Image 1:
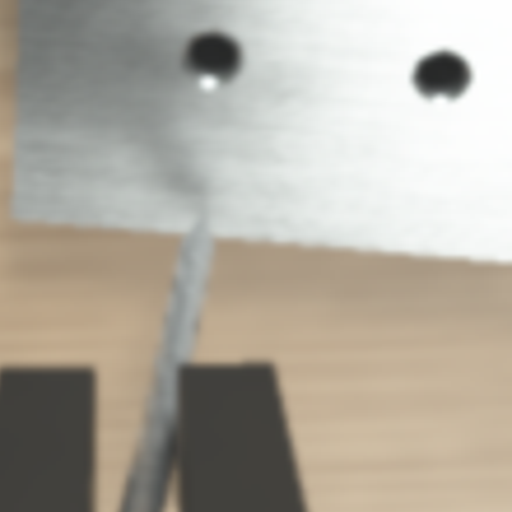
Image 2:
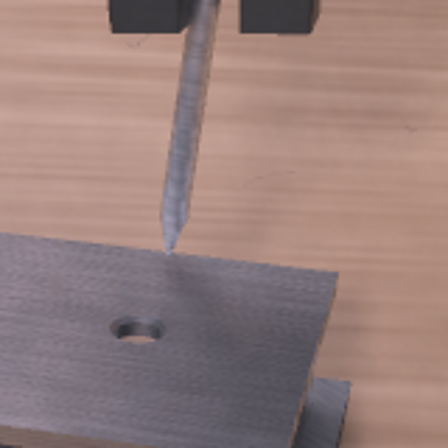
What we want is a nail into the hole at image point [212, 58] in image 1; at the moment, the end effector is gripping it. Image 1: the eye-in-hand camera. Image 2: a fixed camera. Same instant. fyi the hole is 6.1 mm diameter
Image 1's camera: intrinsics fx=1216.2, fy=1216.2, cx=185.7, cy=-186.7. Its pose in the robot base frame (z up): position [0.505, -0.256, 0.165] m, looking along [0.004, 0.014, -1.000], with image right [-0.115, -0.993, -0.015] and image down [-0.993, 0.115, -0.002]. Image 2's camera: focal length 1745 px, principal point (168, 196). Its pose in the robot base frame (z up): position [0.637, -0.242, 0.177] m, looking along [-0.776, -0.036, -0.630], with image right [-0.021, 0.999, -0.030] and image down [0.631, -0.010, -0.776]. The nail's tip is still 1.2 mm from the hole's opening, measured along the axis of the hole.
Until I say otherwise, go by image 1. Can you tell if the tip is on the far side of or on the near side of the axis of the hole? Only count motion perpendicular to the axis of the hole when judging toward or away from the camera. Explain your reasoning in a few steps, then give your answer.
Image 1: tip at (204, 216), hole at (212, 58)
Image 2: tip at (168, 255), hole at (138, 329)
Let g be the gap along the axis, d the offset away from image 1's camera, and s the offset to the right in image 1
s ≈ -0.4 mm
In image 1 it looks 18.5 mm out along the axis: 0.46 g + 0.89 d = 18.5
In image 2 it looks 10.2 mm out along the axis: 0.89 g + 0.45 d + 0.08 s = 10.2
Solving: g = 1.3 mm, d = 20.1 mm
=> far side
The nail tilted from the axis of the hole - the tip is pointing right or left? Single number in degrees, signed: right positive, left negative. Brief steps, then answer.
Tip at (204, 216)
30 mm back along its center line: (165, 400)
If it were straight, that would be at (197, 404)
The difference has a component of 32.2 px left
At about 10.49 px/mm, that's 32.2 / 10.49 = 3.1 mm
Its rear end leans asin(3.1 / 30) = 6° that way, so its tip points right
=> 6
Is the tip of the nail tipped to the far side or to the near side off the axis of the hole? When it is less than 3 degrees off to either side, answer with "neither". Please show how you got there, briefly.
If it were straight, the nail would be seen about 35° from end-on
It's seen about 35° from end-on
Its rear end leans 35 - 35 = 0°
=> neither
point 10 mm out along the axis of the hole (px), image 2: (140, 257)
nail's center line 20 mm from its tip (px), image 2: (187, 120)
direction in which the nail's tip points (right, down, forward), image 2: [-0.13, 0.90, 0.41]
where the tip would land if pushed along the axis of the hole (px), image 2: (167, 262)
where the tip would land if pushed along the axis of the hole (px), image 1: (204, 210)
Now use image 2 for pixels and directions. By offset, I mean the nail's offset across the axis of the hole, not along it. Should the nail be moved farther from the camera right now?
No
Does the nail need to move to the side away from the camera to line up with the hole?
No
